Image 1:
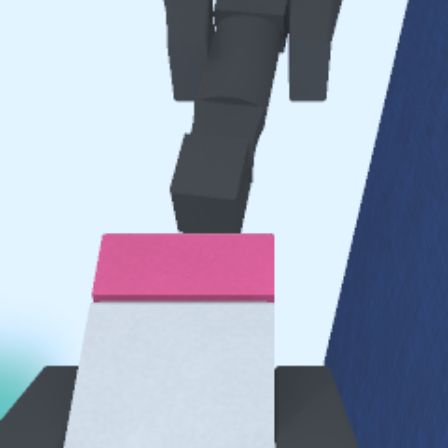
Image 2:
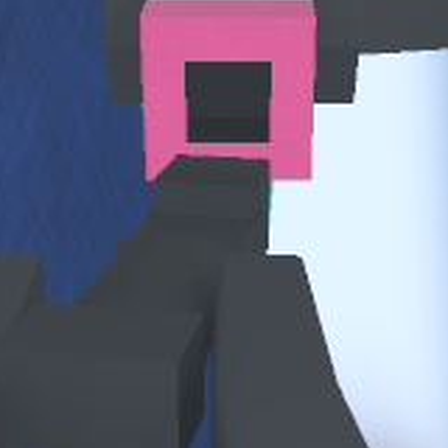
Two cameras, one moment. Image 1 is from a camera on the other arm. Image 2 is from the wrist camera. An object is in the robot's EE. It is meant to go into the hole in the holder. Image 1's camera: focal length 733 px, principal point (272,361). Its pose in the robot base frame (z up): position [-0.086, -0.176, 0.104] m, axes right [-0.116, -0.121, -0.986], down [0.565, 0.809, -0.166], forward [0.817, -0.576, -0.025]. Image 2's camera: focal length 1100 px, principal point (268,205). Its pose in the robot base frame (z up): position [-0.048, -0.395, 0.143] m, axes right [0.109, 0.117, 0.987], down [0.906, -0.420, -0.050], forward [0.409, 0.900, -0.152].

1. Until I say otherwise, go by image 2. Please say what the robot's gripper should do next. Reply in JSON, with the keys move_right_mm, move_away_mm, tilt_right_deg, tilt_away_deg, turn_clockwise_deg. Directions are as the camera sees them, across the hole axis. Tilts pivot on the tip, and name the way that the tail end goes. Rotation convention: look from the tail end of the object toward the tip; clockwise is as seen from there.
{"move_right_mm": -0.5, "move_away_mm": -5.7, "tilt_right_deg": 9, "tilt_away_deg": 7, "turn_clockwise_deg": 0}
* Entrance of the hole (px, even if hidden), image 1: (195,287)
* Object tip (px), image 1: (205,216)
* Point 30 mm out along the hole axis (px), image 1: (205,158)
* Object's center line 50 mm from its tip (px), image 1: (250,26)
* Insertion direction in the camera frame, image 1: [0.00, 0.82, -0.57]
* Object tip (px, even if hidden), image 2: (224,200)
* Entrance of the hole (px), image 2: (228,102)
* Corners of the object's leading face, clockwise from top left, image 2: (180,155), (268,160), (266,245), (181,239)
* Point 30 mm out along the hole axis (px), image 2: (220,186)
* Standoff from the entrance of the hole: 21.3 mm
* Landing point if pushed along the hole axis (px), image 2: (228,140)
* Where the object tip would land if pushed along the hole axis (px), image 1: (198,310)
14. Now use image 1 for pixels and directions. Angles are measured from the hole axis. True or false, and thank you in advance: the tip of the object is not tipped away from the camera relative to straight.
False
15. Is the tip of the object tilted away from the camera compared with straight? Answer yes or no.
yes
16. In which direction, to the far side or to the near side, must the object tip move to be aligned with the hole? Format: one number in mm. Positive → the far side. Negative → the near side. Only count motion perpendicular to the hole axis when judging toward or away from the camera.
-5.6
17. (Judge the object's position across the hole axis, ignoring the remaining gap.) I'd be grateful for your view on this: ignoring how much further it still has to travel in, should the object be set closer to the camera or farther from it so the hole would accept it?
closer
